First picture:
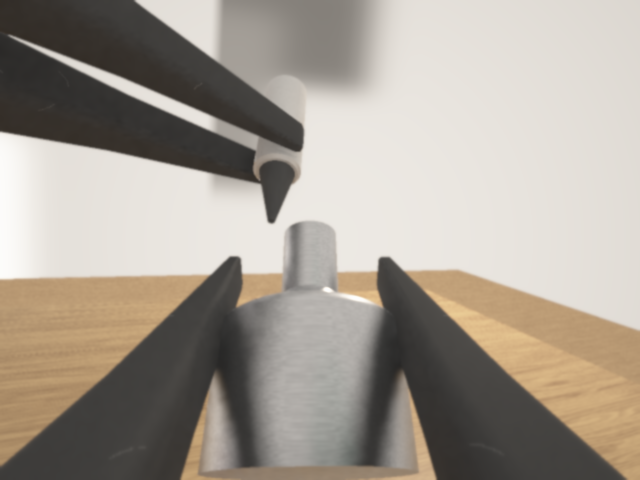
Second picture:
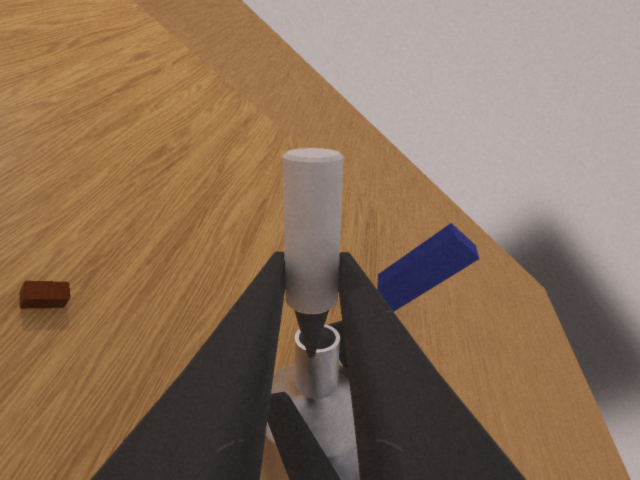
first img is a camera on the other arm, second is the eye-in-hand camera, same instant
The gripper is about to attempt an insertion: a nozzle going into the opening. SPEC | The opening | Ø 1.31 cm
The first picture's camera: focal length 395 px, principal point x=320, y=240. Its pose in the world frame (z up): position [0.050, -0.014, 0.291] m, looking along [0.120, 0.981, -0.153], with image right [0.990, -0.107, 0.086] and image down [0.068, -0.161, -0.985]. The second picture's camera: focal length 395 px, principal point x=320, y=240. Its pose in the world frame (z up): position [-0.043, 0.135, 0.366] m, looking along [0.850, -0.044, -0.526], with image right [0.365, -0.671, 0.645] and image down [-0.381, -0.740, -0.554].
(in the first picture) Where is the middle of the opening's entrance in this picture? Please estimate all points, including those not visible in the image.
x=310, y=235
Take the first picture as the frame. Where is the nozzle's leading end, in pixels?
x=271, y=221
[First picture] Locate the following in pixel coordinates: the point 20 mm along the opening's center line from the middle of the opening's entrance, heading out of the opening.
x=310, y=186
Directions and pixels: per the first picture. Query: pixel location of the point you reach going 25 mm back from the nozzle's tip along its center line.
x=278, y=162
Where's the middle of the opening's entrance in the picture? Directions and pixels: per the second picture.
x=317, y=337
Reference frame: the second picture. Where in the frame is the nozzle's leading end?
x=311, y=355
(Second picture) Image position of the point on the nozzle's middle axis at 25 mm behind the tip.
x=311, y=286
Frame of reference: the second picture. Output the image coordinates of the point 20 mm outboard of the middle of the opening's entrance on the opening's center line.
x=318, y=288
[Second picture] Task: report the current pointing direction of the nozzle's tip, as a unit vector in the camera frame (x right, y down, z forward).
[-0.02, 0.93, 0.38]
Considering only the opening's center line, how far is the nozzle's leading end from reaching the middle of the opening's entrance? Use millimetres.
2.4 mm
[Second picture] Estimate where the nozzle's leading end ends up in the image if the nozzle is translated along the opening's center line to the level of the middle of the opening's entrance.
x=311, y=361
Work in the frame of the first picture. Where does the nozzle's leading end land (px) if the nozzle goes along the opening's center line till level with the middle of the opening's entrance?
x=270, y=228
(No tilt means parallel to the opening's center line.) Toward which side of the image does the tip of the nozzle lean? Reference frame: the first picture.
Left
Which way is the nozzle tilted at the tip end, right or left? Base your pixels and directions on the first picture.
Left
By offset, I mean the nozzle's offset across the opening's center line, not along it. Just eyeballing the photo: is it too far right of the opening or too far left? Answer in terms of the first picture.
It's too far left.
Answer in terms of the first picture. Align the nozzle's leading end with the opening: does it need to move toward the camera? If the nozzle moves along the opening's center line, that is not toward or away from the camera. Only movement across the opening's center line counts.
no
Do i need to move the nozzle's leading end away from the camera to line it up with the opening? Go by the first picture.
yes
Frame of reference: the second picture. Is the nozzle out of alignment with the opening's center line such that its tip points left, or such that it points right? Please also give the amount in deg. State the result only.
0 deg
